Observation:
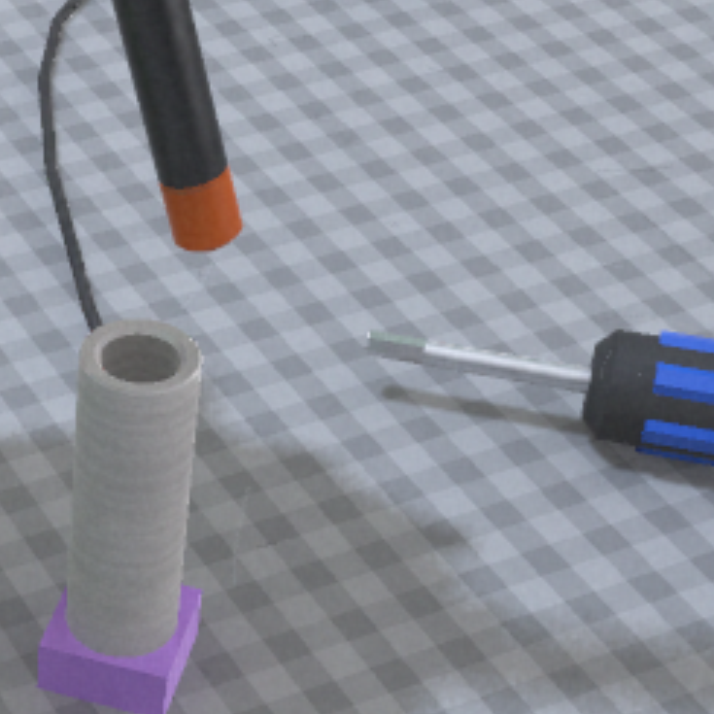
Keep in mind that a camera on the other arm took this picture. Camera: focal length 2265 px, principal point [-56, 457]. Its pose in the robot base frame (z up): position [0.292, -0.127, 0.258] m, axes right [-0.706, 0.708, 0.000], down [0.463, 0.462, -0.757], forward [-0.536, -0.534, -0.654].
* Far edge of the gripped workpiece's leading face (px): [210, 222]
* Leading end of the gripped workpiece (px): [209, 237]
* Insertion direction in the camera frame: [0.00, 0.76, 0.65]
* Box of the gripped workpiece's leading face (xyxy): [181, 222, 237, 252]

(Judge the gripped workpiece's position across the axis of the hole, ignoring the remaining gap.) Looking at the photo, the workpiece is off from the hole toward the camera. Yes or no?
No

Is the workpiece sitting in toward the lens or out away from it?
out

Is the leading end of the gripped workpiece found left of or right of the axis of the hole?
Right

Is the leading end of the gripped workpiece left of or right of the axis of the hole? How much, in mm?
8 mm right
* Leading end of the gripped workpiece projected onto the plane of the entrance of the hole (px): [208, 244]

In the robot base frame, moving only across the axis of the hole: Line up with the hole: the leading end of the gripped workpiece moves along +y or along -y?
+y

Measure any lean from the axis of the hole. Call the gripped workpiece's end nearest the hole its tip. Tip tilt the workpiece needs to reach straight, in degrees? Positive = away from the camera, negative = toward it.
+5°

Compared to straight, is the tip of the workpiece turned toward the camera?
Yes

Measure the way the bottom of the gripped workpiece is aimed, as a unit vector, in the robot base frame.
[-0.11, 0.27, -0.96]
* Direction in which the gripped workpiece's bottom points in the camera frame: [0.27, 0.80, 0.54]
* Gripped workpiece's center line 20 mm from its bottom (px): [179, 119]

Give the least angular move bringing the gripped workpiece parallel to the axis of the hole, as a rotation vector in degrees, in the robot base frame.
[-16, -7, 0]

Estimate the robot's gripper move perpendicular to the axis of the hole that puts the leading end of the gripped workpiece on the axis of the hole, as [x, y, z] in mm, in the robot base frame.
[27.0, 10.2, 0.0]
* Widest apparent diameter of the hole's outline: 81 px
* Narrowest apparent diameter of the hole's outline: 49 px

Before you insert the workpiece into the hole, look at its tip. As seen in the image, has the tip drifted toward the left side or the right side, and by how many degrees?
The right side, 17 degrees

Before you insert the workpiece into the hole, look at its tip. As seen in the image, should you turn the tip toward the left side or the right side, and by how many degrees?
The left side, 17 degrees
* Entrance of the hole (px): [140, 354]

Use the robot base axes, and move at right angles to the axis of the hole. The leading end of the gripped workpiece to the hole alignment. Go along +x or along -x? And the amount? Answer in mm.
27 mm +x
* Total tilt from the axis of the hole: 17°
